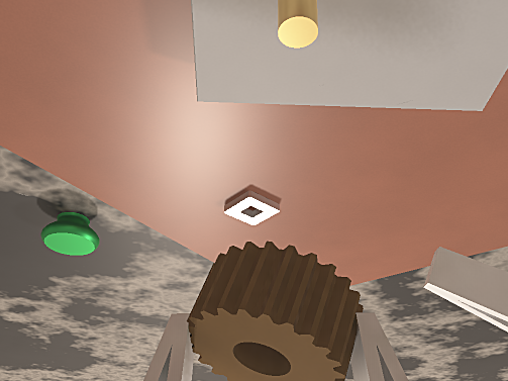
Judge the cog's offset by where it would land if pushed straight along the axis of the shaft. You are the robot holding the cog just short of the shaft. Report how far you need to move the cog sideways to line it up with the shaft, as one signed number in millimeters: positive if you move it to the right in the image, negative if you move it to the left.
+3.8 mm

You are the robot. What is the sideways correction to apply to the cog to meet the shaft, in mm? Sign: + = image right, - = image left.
+3.8 mm

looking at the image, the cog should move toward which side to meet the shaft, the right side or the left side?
the right side

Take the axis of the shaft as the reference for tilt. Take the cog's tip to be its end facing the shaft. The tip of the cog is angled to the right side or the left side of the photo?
It is angled to the right side.

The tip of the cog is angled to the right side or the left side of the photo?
It is angled to the right side.

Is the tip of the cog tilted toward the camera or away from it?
away

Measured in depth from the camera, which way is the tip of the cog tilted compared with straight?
Away from the camera
